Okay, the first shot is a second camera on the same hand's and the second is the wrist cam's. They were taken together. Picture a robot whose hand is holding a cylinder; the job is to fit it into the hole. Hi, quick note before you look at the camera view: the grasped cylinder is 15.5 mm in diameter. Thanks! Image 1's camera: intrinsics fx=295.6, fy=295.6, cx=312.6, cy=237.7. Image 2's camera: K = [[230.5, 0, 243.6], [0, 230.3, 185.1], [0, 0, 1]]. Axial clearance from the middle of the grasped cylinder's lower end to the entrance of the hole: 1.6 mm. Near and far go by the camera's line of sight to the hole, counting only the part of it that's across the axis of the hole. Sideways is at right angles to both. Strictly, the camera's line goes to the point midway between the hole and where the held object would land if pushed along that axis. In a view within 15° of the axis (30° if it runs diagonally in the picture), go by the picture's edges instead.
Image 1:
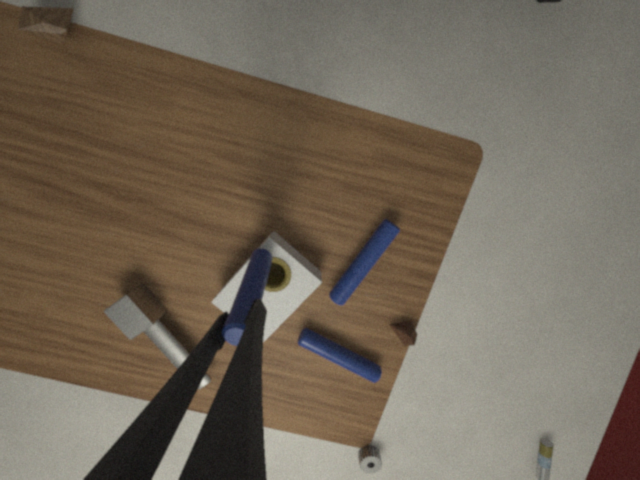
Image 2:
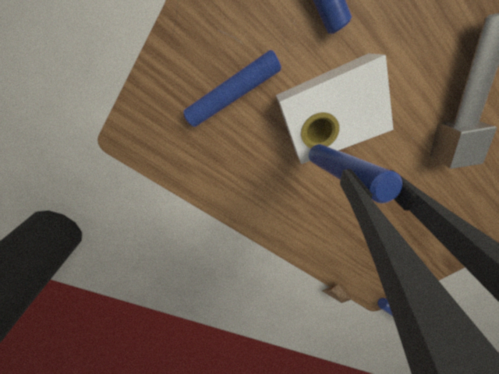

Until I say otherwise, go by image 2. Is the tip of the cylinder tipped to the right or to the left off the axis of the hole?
left

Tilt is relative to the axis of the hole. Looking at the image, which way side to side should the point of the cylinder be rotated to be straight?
Right

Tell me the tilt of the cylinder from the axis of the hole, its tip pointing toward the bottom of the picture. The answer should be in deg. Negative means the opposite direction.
+12

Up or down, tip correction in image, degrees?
Up 12°

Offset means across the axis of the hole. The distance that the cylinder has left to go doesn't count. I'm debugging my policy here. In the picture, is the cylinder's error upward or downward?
Downward

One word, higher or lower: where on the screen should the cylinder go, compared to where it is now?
higher
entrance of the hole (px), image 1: (272, 275)
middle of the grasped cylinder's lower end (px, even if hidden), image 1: (262, 256)
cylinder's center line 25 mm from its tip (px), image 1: (256, 275)
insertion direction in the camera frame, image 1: [0.00, -0.23, 0.97]
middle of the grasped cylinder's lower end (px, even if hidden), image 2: (317, 153)
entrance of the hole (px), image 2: (320, 132)
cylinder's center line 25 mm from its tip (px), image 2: (332, 161)
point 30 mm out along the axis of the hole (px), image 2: (333, 147)
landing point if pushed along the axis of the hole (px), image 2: (316, 153)
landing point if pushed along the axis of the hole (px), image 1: (262, 255)
